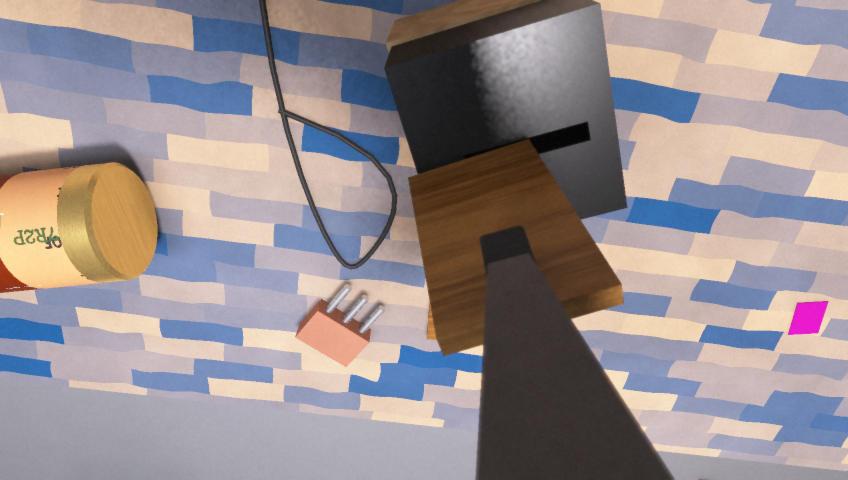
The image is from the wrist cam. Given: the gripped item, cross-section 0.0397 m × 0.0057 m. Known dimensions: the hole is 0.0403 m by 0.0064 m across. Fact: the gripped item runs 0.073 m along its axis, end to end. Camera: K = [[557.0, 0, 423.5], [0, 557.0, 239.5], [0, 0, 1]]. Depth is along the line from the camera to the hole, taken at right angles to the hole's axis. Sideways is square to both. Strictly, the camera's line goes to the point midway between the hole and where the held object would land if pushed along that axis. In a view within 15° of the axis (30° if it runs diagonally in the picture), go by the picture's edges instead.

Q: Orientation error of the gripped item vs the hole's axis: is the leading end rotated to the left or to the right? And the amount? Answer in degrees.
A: Left, 4°
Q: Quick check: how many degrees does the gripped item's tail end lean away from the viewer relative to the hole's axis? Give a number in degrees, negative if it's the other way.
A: 8
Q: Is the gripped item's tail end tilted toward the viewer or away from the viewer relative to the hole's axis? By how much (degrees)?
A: Away, 8°
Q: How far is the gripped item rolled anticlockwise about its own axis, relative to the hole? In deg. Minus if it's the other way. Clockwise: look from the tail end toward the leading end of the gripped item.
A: 1
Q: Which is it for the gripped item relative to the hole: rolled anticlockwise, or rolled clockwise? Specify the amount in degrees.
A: Anticlockwise, 1°
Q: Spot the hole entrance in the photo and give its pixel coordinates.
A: [526, 147]
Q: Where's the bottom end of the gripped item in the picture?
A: [469, 165]
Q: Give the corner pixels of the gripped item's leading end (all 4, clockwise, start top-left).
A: [407, 177], [528, 138], [531, 154], [413, 192]
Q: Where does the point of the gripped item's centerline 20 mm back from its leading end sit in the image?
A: [481, 196]
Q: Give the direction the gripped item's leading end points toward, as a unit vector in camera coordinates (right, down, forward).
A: [-0.11, -0.55, 0.83]
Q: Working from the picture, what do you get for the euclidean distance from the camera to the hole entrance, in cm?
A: 18.4 cm
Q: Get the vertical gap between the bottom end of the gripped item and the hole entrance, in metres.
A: 0.0038 m
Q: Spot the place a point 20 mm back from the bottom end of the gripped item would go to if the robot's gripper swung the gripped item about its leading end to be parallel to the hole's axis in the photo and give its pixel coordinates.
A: [474, 190]
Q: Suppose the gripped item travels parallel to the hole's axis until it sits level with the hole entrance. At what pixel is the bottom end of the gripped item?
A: [469, 161]
